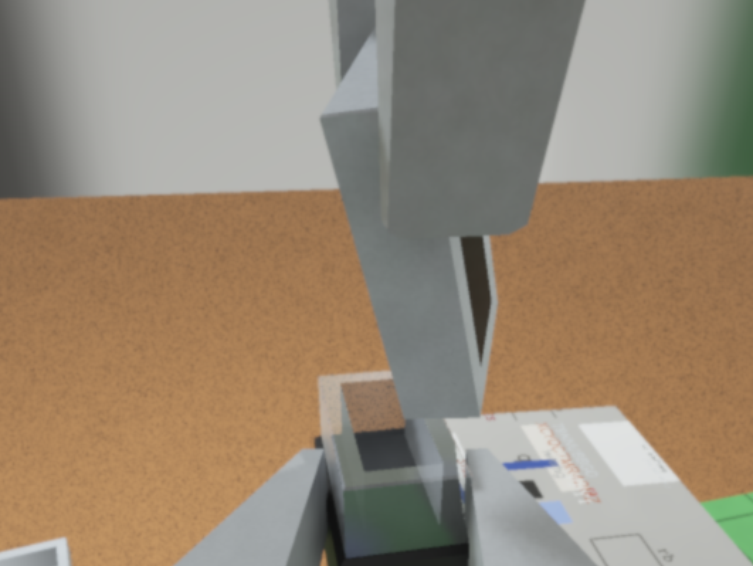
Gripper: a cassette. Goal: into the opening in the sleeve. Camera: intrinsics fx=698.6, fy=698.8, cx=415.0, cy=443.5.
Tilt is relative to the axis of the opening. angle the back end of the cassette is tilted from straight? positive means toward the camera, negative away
+13°
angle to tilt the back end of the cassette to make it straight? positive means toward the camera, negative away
-13°
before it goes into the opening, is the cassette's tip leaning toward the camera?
no
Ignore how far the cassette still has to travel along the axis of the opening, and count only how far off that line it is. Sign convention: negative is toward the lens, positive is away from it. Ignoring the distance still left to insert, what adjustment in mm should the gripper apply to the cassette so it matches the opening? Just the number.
1
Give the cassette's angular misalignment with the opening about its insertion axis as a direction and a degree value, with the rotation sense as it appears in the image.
clockwise 23 deg
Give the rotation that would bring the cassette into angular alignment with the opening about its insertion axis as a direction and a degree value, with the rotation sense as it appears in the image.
anticlockwise 23 deg
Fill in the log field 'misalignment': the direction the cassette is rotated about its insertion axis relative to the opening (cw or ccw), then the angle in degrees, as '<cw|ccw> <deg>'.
cw 23
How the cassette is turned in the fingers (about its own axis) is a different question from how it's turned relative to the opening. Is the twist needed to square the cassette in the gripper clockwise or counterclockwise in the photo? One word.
counterclockwise
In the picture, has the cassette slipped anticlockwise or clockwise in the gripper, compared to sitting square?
clockwise
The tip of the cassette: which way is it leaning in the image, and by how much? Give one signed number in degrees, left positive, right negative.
-12°
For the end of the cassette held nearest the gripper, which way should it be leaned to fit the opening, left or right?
right
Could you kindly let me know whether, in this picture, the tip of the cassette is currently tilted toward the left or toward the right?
The tip is tilted toward the right.
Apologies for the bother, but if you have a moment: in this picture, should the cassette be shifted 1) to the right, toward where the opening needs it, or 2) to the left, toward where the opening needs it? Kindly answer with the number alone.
2
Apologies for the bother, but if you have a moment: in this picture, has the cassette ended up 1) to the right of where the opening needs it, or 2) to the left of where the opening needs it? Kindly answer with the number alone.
1
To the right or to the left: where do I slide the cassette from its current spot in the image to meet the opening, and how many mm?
To the left, 11 mm
